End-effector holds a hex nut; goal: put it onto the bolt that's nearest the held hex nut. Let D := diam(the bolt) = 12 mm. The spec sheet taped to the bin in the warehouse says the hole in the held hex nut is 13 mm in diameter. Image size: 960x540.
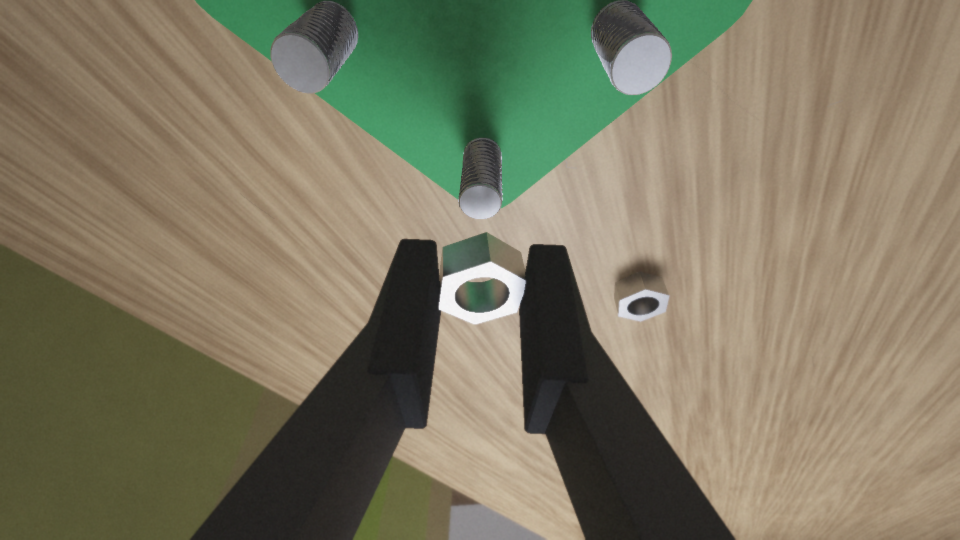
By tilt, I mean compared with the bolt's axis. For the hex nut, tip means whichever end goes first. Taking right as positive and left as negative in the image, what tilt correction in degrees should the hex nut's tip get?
6°
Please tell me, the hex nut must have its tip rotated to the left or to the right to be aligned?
To the right.
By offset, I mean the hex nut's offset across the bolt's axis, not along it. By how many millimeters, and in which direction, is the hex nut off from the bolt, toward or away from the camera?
7.0 mm away from the camera
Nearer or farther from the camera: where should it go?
nearer
